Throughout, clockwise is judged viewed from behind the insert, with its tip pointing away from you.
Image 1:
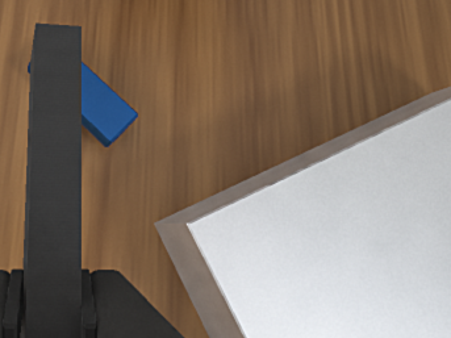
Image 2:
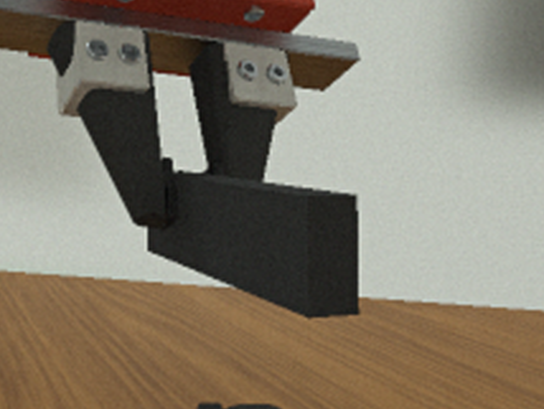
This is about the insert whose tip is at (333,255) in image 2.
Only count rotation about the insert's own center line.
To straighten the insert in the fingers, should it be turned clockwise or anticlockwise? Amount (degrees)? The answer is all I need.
6° anticlockwise

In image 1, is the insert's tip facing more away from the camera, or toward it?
Away

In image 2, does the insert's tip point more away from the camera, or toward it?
Toward

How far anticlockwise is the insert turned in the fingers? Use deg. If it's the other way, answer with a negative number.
-6
